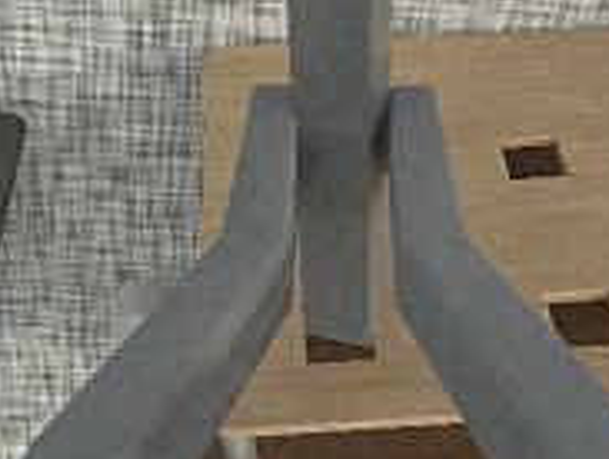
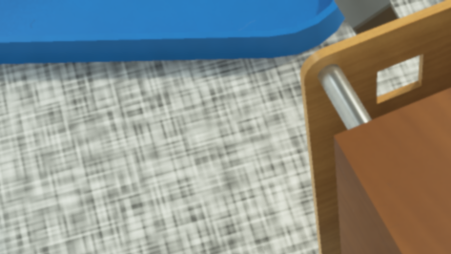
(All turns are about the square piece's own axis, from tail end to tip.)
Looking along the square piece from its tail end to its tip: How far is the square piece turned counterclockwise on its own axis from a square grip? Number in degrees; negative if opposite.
-15.7
